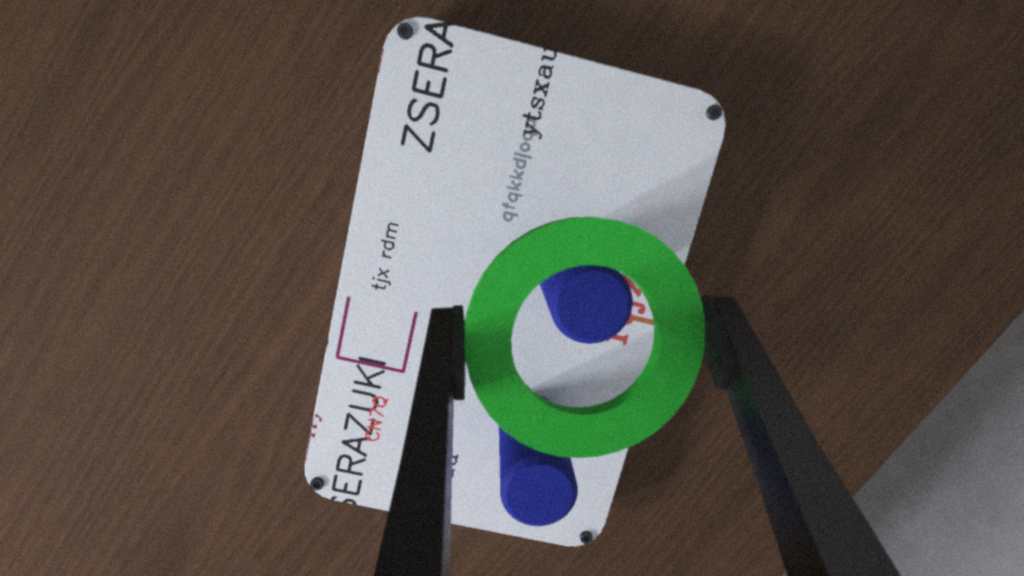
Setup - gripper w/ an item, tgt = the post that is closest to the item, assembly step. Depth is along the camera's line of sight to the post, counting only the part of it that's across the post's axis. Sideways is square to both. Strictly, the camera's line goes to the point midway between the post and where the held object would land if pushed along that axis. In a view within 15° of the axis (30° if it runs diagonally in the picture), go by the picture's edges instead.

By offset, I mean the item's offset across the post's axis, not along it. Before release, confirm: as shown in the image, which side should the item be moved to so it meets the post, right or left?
Right
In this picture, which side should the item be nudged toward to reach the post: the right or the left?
It should be nudged toward the right.
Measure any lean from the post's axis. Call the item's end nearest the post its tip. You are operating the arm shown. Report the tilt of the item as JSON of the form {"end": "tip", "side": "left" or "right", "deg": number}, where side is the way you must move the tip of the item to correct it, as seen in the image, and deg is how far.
{"end": "tip", "side": "right", "deg": 6}
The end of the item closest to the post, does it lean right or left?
It leans left.
